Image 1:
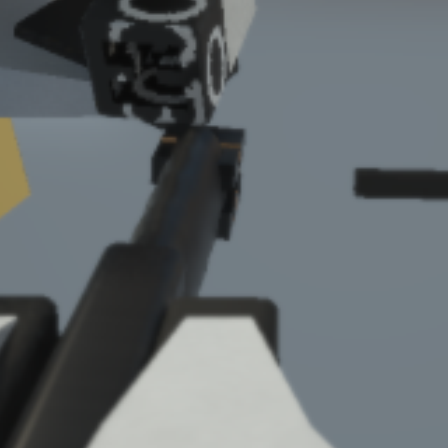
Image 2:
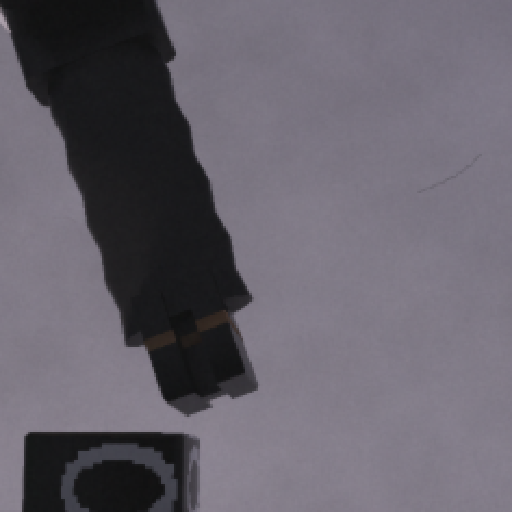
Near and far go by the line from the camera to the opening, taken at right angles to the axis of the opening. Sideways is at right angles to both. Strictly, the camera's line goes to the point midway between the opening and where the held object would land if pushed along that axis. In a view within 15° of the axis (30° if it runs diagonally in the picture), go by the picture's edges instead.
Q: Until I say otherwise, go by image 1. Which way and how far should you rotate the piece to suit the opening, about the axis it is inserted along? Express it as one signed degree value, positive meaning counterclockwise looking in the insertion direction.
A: +5.7°

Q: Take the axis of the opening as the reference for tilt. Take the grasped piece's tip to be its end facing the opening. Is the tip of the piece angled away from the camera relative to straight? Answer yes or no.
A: yes

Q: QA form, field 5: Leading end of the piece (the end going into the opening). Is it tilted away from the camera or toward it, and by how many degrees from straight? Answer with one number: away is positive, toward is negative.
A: 21.9°

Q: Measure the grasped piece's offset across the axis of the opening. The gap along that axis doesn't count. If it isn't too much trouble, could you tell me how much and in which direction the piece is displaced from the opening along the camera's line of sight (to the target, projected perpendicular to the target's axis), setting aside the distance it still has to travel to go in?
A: 4.3 mm away from the camera

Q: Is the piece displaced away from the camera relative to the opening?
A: Yes

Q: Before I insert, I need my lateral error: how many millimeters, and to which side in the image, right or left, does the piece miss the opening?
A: 9.9 mm, right

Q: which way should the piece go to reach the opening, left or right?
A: left

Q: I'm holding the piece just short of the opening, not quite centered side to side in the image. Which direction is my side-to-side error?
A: Rightward.
